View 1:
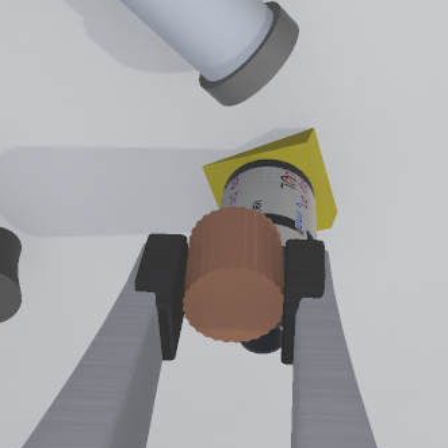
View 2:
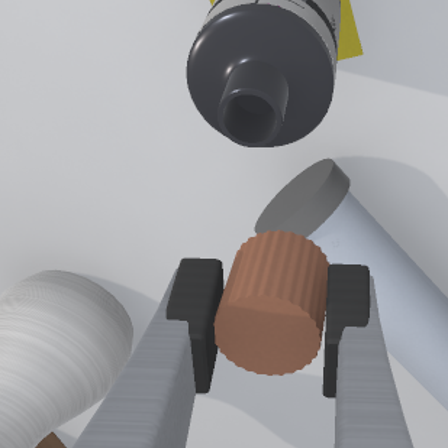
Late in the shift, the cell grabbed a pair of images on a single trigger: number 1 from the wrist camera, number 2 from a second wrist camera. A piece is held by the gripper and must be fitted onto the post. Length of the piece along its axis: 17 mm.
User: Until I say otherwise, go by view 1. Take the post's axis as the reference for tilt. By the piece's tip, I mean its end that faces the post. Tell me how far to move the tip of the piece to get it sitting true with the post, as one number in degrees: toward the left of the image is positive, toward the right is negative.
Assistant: -2.8°
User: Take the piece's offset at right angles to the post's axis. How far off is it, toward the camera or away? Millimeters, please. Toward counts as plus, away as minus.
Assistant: +27 mm
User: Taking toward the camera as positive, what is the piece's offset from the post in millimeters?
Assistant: 27 mm
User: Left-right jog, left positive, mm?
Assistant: -7 mm
